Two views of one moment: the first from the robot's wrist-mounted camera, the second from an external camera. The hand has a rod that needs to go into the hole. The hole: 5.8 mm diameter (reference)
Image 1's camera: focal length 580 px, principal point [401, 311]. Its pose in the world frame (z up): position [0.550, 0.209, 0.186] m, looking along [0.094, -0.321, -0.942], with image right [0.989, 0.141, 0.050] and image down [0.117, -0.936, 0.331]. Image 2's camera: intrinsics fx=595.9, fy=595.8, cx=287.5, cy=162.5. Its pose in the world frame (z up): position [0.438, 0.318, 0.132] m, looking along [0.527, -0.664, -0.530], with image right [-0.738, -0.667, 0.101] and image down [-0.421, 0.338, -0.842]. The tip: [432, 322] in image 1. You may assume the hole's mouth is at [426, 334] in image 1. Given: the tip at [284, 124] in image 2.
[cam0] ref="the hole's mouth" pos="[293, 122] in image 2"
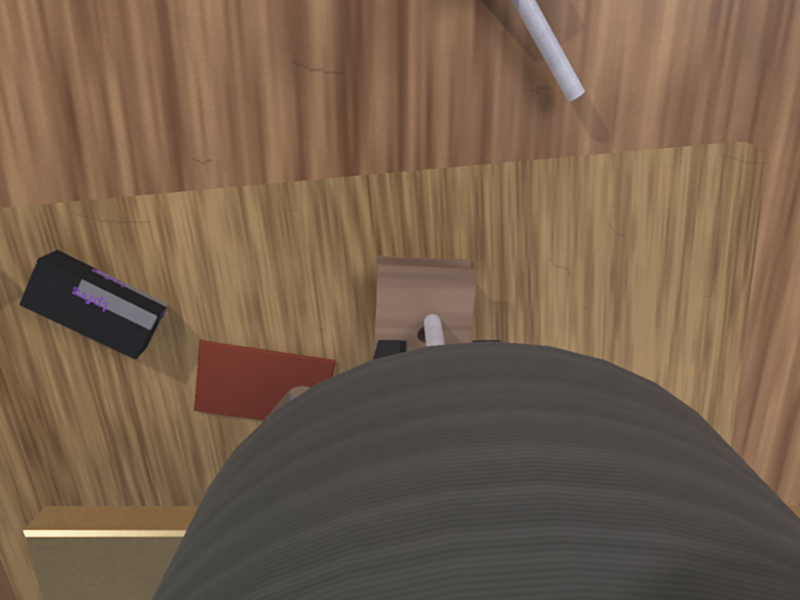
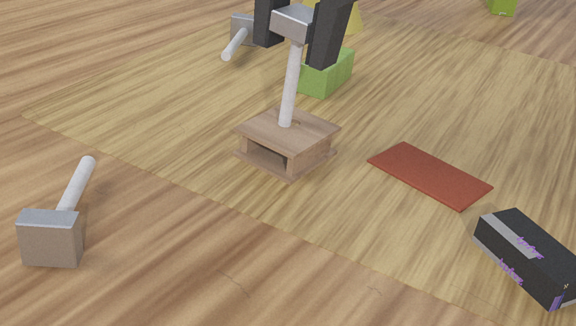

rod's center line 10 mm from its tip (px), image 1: [433, 333]
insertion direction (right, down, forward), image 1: [-0.05, -0.33, 0.94]
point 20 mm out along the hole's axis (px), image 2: [299, 79]
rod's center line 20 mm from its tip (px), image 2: [291, 81]
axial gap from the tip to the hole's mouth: 0 mm
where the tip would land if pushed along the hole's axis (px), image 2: [284, 124]
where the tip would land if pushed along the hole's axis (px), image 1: [432, 321]
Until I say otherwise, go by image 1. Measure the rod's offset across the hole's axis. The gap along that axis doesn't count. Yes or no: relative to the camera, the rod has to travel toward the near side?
No
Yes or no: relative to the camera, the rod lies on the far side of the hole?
No
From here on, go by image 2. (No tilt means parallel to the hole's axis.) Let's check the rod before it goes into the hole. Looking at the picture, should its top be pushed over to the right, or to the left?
Left
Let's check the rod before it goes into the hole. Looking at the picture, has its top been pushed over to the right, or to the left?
Right
